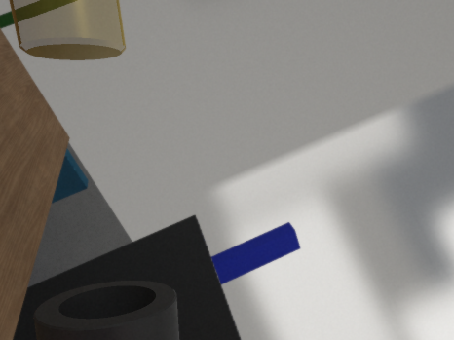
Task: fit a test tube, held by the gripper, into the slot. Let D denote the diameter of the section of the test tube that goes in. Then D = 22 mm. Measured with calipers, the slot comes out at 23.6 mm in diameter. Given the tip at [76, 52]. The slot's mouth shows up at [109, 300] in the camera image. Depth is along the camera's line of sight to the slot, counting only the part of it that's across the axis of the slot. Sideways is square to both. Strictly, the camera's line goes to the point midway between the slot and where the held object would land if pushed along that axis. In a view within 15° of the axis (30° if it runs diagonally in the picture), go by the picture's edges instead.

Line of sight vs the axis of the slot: 71°
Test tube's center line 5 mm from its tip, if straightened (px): [73, 29]
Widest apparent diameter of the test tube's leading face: 95 px
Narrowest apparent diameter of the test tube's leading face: 16 px

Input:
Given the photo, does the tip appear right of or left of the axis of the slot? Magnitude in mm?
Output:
1.8 mm left
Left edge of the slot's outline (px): [58, 307]

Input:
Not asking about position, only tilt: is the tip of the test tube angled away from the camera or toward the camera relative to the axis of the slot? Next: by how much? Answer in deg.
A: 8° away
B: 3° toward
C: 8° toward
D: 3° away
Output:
D

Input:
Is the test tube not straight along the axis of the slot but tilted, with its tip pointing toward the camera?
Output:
No

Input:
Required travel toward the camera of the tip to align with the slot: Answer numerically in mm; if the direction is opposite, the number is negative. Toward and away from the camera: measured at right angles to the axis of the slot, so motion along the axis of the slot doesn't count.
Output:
-0.7
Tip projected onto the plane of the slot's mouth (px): [101, 302]
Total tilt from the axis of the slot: 5°
